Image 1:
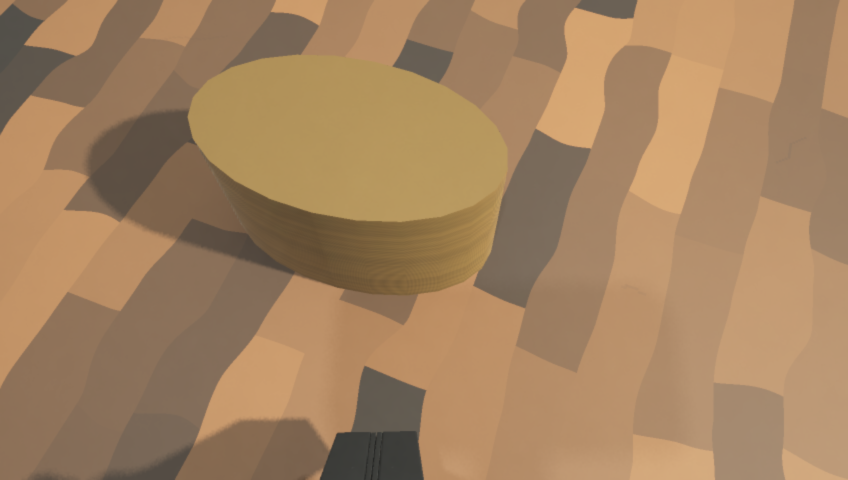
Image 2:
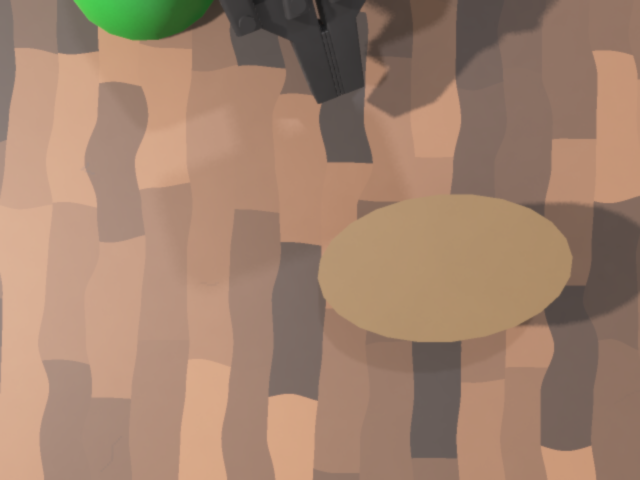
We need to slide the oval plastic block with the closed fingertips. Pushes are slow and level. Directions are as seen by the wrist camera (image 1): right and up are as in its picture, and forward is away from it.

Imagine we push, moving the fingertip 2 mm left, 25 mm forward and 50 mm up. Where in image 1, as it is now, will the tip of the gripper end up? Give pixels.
(379, 214)

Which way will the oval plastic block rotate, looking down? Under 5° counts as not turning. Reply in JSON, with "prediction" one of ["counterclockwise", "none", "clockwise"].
{"prediction": "counterclockwise"}
